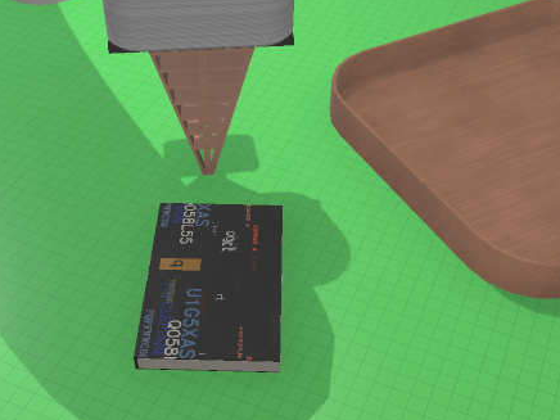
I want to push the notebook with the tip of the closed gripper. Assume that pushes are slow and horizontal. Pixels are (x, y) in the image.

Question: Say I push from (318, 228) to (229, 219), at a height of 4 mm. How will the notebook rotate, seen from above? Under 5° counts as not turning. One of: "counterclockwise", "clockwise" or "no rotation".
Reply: counterclockwise
